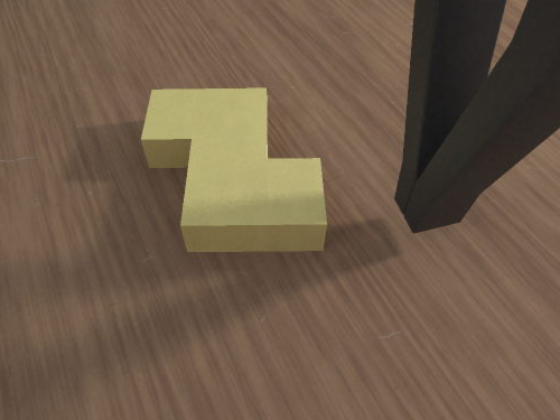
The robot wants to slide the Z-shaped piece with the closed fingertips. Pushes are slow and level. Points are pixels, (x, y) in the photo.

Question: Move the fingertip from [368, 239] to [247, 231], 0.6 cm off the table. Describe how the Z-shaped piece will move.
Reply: It slides, and turns clockwise by about 25° (seen from above).
